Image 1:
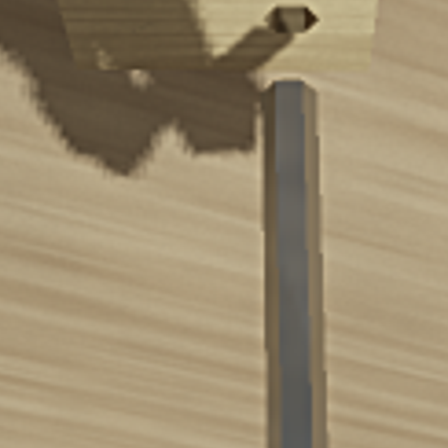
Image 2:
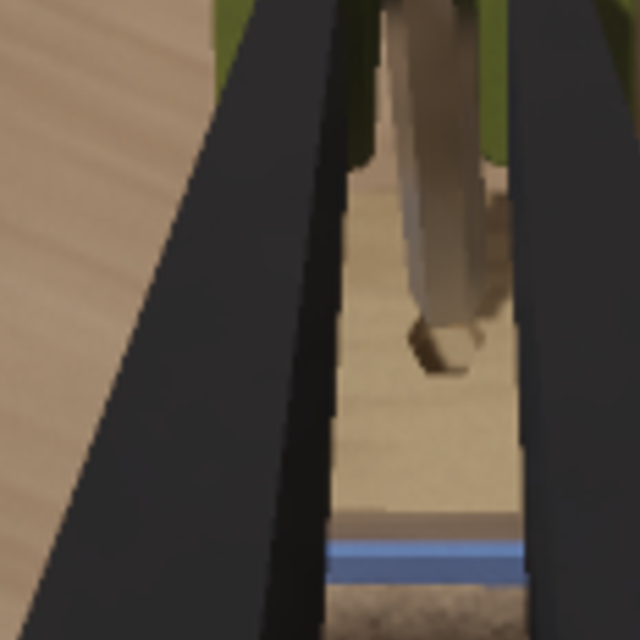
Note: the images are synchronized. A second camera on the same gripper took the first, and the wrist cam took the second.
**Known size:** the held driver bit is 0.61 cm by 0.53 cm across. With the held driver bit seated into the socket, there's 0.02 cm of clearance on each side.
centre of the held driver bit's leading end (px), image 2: (448,293)
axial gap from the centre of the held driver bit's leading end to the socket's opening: 8.3 mm
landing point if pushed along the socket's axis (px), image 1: (288,23)
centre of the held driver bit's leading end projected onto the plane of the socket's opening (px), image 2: (449,326)
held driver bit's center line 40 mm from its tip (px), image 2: (434,66)
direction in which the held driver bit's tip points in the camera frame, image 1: [-0.03, -0.94, 0.35]
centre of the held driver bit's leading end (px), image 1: (289,89)

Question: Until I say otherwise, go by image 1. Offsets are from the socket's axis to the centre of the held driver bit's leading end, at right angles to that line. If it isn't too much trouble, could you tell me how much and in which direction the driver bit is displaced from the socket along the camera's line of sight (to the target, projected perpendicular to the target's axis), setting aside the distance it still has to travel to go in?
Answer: 0.9 mm away from the camera

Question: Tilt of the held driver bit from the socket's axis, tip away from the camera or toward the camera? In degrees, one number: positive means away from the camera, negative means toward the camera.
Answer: -3

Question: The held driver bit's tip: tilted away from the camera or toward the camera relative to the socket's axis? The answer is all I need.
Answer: toward
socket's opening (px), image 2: (446,337)

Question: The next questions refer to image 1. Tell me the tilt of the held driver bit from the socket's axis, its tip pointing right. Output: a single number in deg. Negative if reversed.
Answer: -1
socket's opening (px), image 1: (291,19)
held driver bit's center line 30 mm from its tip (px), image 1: (295,355)
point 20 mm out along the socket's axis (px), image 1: (292,182)

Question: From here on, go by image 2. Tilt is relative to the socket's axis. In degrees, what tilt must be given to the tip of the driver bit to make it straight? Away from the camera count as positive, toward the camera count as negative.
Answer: +3°

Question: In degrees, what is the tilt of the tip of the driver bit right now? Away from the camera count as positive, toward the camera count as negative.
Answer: -3°
